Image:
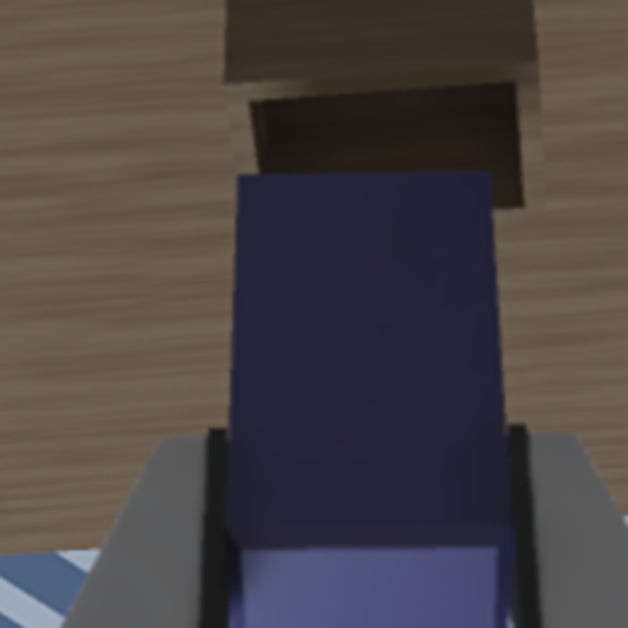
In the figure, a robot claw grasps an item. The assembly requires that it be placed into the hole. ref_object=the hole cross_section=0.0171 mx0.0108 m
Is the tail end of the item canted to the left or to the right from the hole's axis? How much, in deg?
0°
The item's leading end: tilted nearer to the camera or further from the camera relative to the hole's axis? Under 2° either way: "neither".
neither
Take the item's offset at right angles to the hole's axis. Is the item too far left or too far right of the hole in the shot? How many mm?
Left, 1.6 mm
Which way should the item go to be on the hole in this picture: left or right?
right
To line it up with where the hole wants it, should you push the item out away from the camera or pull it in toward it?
Push out
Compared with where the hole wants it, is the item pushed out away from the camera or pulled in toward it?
Pulled in
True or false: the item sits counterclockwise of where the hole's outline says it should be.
False.
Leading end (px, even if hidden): (364, 218)
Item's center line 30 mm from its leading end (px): (369, 583)
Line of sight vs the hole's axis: 41°
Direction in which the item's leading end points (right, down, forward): [0.01, -0.67, 0.75]
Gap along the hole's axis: 7.6 mm
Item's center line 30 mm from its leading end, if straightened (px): (373, 582)
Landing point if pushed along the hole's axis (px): (362, 140)
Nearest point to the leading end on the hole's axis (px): (391, 233)
